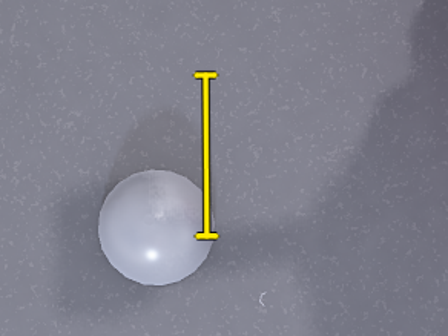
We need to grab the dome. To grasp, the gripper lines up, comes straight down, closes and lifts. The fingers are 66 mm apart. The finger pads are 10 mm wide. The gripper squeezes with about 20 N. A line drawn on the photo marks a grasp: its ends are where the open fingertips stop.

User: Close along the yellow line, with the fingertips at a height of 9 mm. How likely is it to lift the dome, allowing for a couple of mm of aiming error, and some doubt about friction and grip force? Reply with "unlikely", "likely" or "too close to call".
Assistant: unlikely
